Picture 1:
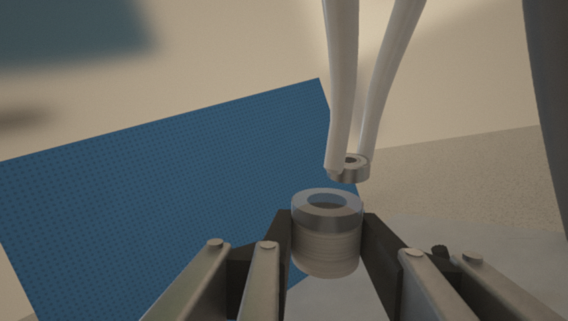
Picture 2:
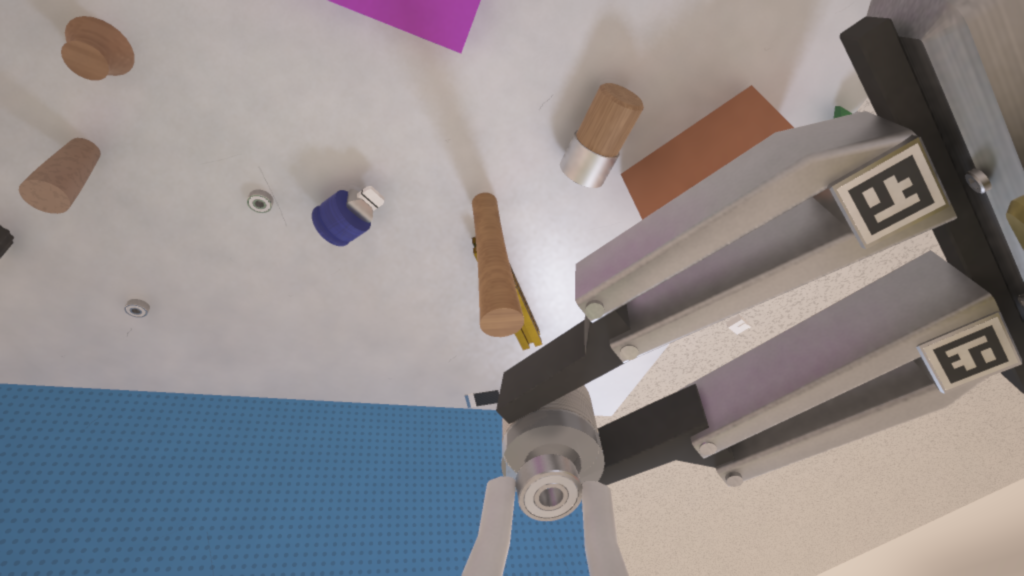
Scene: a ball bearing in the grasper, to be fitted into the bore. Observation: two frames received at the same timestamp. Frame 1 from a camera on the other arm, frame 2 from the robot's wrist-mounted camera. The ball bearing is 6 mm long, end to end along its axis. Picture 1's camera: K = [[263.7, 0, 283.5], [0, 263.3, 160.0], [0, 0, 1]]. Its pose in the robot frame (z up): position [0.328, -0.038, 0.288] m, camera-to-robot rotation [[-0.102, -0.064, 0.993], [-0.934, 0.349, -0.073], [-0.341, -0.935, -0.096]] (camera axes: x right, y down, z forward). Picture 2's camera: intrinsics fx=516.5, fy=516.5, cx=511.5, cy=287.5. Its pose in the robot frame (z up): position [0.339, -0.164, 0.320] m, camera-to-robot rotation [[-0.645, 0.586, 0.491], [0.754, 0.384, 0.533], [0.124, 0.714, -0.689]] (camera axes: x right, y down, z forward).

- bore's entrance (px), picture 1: (326, 200)
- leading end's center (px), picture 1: (347, 174)
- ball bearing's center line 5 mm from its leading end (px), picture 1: (348, 162)
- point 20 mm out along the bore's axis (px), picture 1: (328, 153)
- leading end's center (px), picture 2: (546, 479)
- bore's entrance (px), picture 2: (552, 465)
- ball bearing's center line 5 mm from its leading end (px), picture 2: (550, 494)
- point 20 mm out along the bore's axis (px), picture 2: (558, 524)
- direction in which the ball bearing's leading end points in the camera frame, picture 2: [-0.13, -0.38, 0.92]
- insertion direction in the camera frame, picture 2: [0.00, -0.43, 0.90]
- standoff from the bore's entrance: 12.3 mm
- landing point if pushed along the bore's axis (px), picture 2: (543, 445)
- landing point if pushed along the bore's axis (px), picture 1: (346, 203)
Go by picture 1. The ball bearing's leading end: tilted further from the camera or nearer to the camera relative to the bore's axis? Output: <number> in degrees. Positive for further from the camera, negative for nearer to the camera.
8
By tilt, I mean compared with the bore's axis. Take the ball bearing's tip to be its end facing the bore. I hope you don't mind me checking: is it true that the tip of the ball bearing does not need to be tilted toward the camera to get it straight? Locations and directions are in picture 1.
No
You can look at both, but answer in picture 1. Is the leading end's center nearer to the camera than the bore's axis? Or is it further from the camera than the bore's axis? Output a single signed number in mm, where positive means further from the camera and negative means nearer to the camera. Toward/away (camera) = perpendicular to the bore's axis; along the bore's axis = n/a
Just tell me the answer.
-1.5
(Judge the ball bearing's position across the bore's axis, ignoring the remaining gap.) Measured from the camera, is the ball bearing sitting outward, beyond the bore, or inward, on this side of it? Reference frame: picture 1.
Inward
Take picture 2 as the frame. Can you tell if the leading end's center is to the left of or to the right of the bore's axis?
left
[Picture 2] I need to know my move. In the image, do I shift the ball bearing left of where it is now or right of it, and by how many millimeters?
Right of it, 2.0 mm
